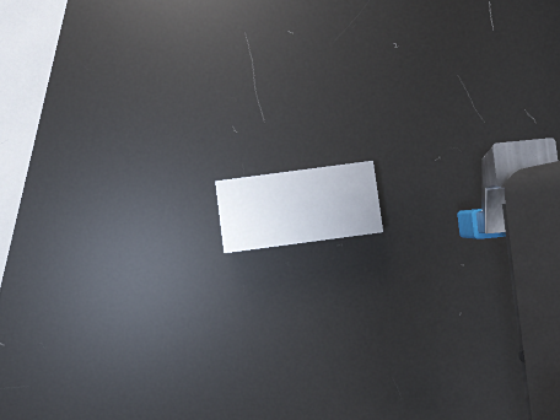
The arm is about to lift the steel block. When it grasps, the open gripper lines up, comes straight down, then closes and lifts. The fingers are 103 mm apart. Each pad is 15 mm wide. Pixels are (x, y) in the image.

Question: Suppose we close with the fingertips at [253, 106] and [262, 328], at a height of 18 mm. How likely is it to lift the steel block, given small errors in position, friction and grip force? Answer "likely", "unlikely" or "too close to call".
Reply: too close to call
